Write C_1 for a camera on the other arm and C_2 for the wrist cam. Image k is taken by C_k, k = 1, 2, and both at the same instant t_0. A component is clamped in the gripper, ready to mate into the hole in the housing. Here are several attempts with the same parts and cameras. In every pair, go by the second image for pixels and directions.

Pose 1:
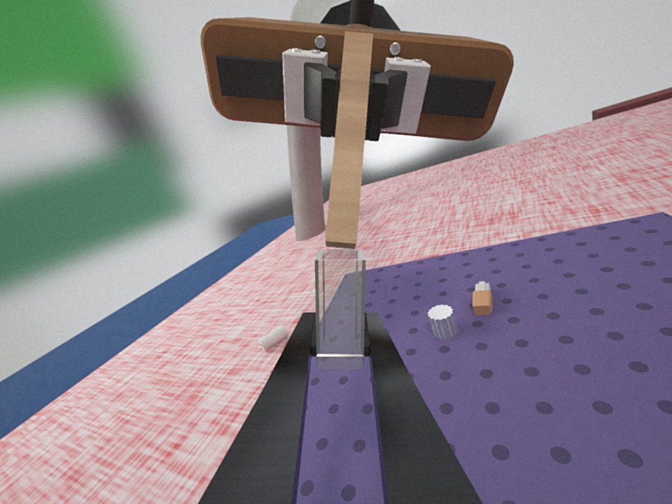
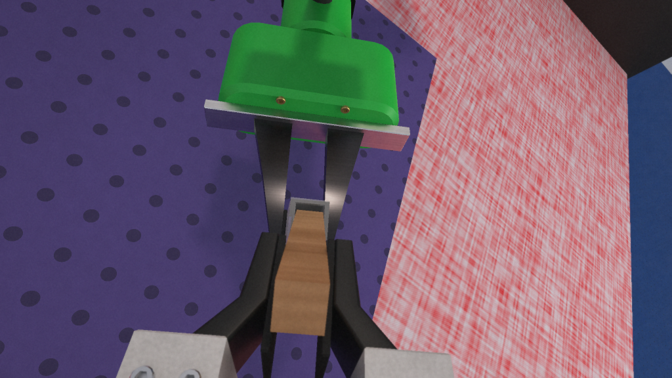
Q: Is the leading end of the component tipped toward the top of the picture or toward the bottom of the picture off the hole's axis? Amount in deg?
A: up, 22°

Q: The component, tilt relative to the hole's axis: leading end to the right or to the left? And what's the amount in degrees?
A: right, 6°

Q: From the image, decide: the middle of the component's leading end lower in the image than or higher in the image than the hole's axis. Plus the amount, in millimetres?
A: lower, 3 mm

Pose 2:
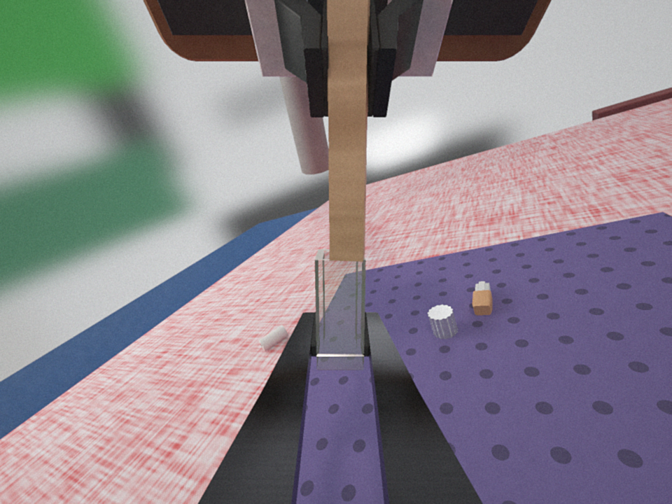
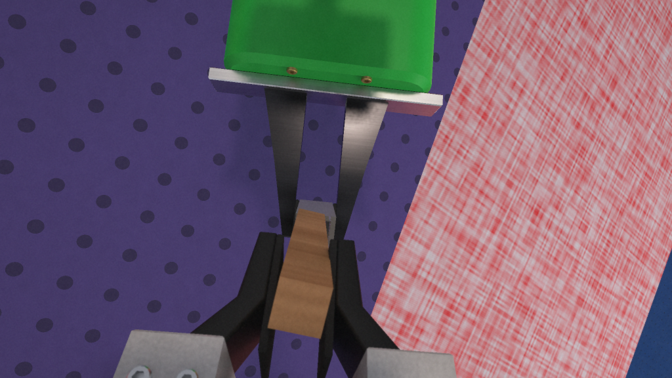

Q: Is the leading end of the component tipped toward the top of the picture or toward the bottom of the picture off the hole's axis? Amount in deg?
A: 0°

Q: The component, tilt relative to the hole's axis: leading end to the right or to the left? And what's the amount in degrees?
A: 0°

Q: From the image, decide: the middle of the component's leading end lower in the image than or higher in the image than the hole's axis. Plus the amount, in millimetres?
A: higher, 4 mm

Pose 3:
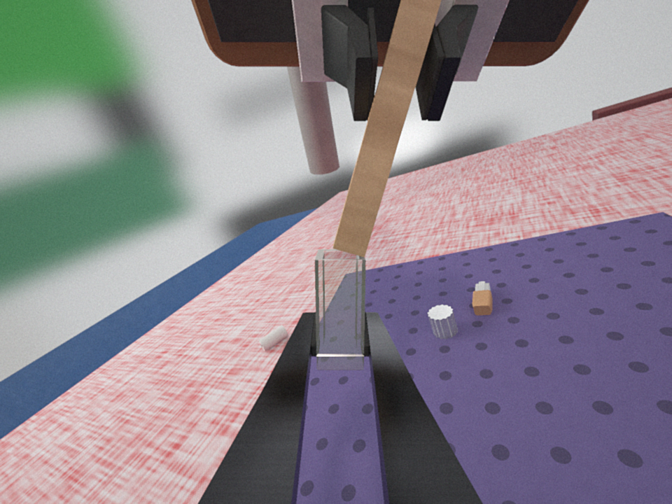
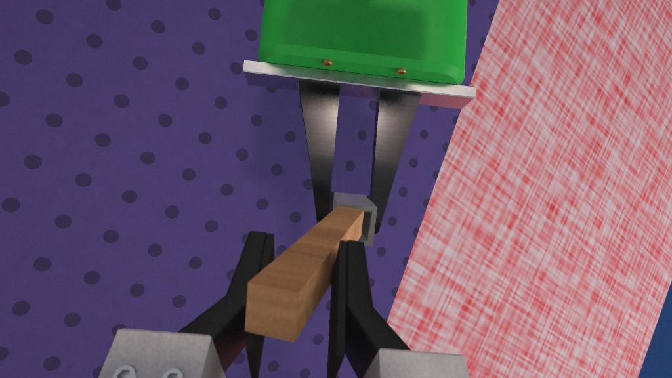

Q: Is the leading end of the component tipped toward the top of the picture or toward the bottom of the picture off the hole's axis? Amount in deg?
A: up, 2°

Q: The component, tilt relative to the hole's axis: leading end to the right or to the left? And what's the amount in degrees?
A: right, 16°

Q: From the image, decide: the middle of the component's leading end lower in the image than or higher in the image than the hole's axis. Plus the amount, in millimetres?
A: higher, 2 mm

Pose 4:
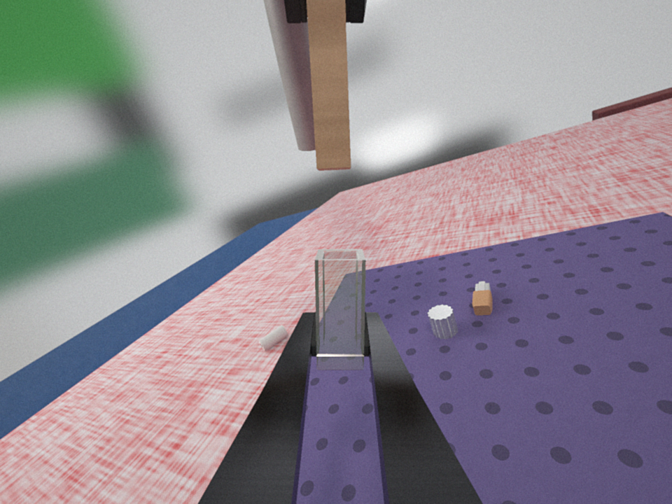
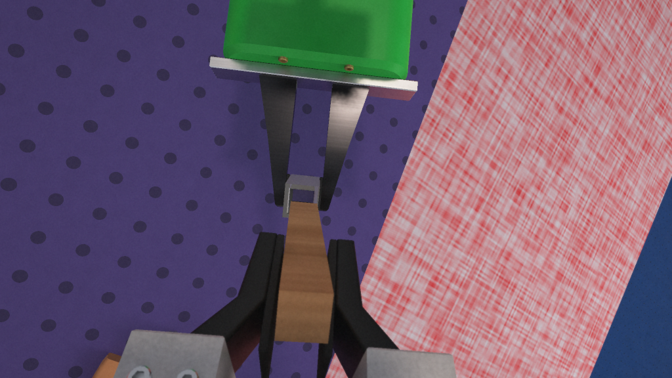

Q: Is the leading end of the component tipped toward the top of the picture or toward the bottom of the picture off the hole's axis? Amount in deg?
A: up, 2°

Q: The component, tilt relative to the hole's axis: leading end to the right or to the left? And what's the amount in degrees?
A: left, 2°

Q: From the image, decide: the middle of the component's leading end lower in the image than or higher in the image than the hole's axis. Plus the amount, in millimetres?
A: 0 mm

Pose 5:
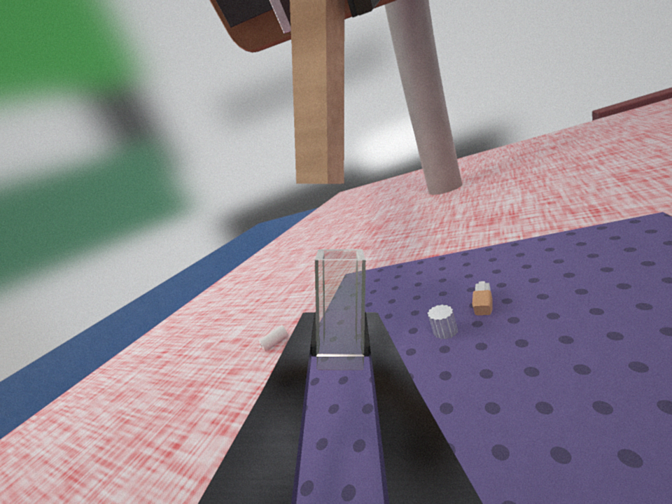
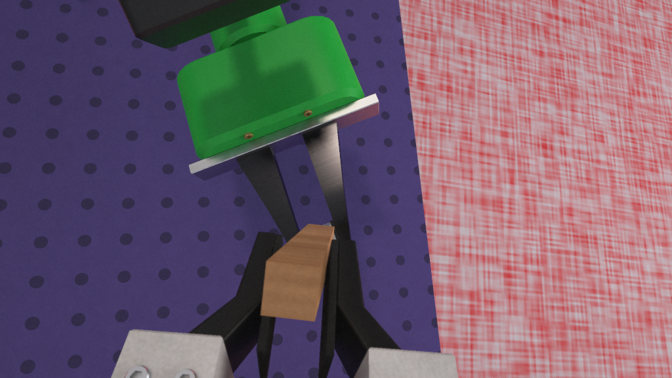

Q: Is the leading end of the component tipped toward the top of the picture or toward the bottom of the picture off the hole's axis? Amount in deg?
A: 0°

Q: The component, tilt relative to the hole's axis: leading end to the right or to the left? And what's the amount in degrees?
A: 0°

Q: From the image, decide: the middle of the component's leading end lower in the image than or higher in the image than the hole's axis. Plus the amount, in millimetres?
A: higher, 9 mm
